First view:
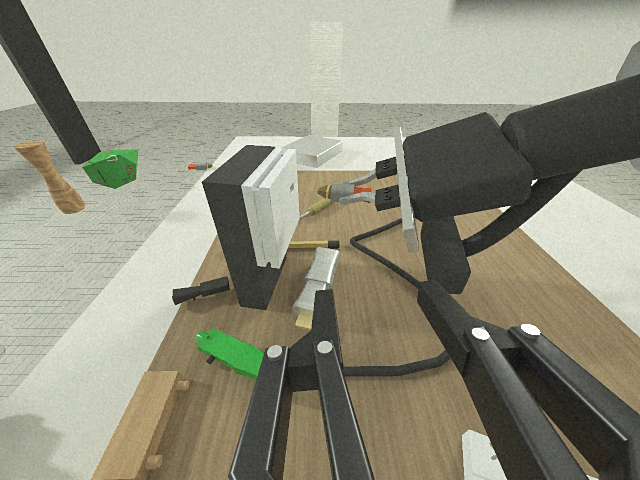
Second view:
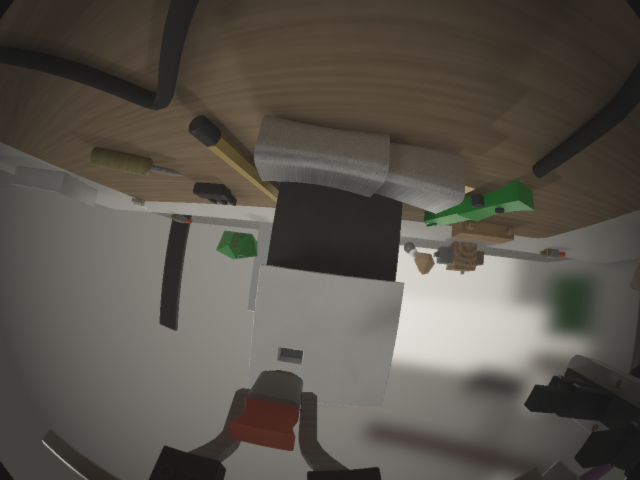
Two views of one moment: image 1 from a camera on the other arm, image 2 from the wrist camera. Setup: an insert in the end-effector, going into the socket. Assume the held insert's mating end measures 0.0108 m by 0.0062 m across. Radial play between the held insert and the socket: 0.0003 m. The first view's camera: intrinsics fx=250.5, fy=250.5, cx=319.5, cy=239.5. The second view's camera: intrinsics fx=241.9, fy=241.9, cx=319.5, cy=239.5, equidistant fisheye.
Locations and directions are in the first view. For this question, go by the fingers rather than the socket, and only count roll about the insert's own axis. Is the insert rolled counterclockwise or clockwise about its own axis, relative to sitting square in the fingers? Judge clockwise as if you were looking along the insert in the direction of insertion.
clockwise

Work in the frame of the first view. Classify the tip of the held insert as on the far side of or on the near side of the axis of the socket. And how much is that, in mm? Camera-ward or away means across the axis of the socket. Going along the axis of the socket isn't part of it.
near side, 0.3 mm

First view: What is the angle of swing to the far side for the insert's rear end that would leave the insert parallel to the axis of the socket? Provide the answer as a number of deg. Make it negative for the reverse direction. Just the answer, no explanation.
-0.1
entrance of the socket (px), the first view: (292, 188)
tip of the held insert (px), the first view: (318, 191)
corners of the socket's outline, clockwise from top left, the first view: (293, 181), (293, 189), (290, 195), (289, 188)
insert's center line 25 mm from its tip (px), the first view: (349, 193)
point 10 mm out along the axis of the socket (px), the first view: (304, 189)
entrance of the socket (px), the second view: (290, 355)
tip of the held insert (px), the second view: (284, 373)
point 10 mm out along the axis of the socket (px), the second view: (287, 363)
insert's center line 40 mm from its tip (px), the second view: (262, 434)
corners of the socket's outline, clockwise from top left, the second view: (279, 347), (303, 351), (301, 363), (277, 360)
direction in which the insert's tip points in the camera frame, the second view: [0.00, 0.13, 0.99]
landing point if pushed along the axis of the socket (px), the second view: (291, 355)
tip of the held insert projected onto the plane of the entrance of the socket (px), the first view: (291, 188)
